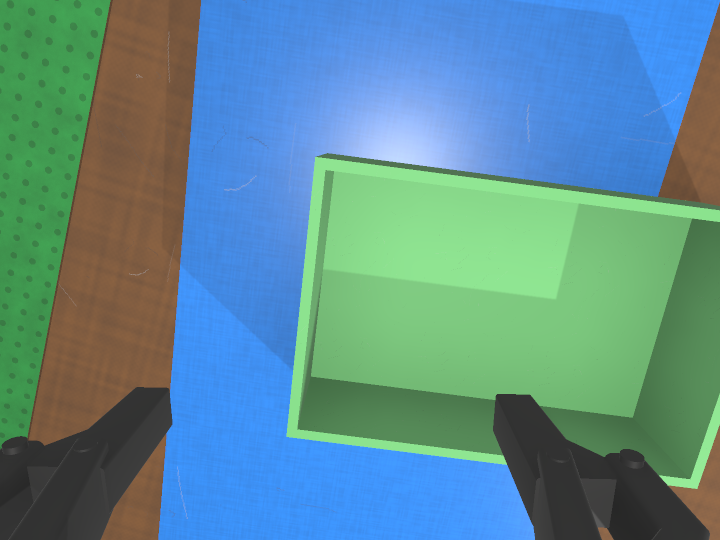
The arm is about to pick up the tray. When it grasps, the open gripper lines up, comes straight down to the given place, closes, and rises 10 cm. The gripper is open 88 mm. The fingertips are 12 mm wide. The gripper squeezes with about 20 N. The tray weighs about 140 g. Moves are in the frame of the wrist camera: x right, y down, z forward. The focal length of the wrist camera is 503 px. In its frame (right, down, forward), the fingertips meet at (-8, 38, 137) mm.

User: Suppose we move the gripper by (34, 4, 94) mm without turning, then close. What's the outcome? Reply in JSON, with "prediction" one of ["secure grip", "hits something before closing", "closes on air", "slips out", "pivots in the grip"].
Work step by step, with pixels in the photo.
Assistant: Open fingertips: (321, 360) and (513, 363)
Their height above the table: 14 mm
Way in: a finger hits the tray at (292, 383).
Answer: {"prediction": "hits something before closing"}

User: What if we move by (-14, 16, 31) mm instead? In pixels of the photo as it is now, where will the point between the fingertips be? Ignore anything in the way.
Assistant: (294, 433)

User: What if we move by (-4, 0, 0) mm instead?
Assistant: (316, 410)

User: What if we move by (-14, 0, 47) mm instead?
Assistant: (300, 374)

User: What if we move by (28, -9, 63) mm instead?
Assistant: (410, 343)
